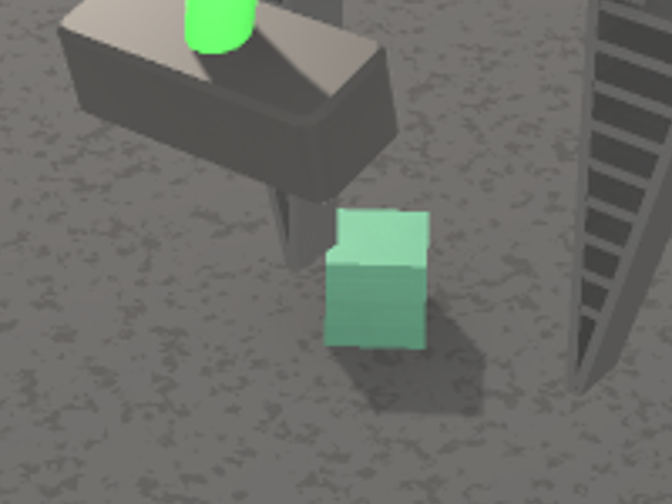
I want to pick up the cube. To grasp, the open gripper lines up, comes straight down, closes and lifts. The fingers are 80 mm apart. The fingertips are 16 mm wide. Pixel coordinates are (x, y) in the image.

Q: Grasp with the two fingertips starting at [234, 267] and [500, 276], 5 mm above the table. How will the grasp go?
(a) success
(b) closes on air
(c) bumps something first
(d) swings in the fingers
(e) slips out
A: a
